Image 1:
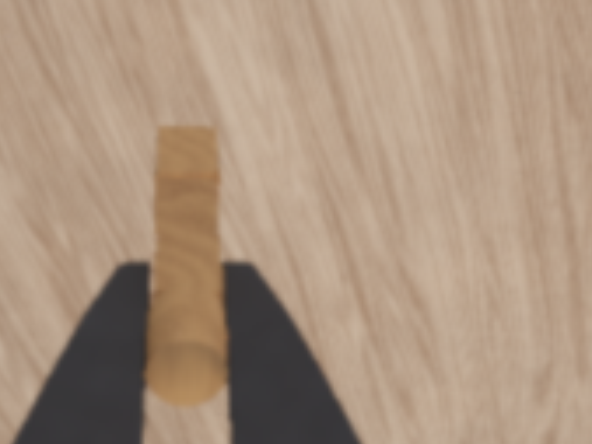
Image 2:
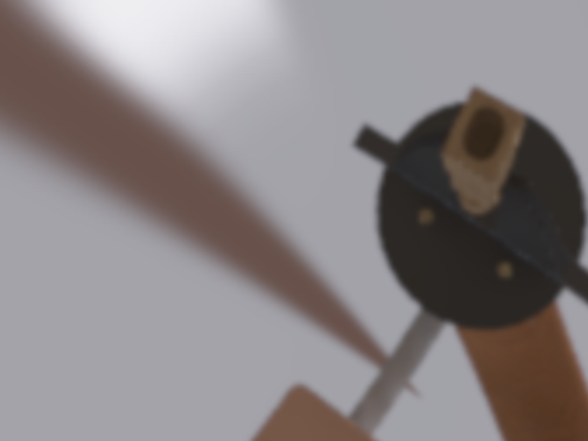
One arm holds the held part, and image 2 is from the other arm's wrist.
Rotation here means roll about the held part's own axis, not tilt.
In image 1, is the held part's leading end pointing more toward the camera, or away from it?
Away

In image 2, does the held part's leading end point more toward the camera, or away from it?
Toward

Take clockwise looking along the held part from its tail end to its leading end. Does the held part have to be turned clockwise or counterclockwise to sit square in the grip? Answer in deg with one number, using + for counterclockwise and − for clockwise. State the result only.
2
